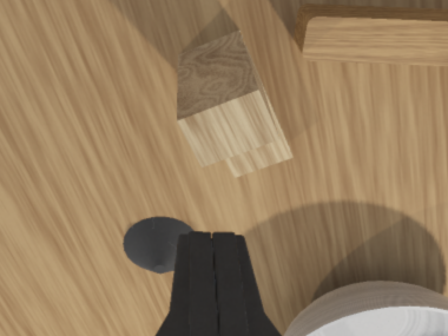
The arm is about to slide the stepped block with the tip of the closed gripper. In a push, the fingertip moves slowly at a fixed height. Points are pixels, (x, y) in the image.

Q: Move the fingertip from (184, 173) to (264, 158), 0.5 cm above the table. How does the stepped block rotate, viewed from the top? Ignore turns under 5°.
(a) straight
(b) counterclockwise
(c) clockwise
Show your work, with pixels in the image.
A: In the image, it goes mostly right.
The center of mass is at (230, 103). Projected to the push's height, it's at (226, 84).
The push's line passes below the center of mass.
Pushing right, below the center of mass, turns it counterclockwise.
Answer: b
